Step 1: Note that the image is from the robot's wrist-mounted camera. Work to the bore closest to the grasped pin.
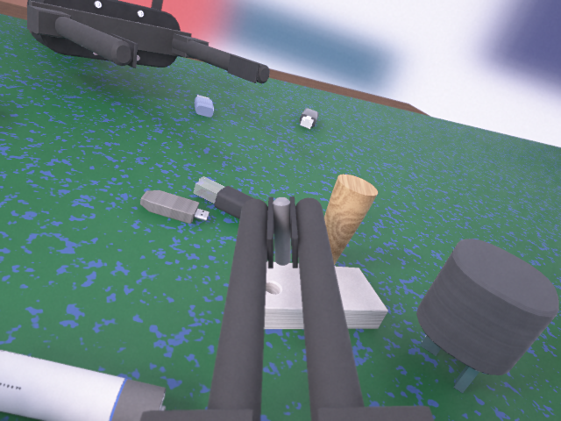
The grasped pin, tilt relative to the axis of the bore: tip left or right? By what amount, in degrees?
Right, 19°
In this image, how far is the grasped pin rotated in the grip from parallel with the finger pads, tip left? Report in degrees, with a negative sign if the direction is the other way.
0
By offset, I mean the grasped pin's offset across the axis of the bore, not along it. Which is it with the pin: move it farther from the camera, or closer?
Move it closer to the camera, 4.5 mm.
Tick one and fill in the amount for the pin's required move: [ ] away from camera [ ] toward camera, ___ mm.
Toward camera, 4.5 mm
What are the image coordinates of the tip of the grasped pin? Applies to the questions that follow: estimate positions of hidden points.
(282, 262)
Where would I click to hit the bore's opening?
(272, 287)
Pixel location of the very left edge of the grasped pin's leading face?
(277, 262)
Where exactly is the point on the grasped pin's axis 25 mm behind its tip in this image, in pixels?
(281, 210)
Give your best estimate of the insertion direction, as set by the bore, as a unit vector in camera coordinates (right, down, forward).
[-0.31, 0.84, 0.45]
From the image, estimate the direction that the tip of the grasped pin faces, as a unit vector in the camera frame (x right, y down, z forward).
[0.02, 0.89, 0.45]
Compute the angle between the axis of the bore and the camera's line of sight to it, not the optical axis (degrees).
53°
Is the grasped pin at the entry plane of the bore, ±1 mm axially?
No
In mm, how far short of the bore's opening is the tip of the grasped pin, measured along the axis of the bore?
10.4 mm
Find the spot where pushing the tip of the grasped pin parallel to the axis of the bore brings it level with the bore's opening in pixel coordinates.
(275, 281)
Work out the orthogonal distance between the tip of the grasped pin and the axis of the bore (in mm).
4.5 mm
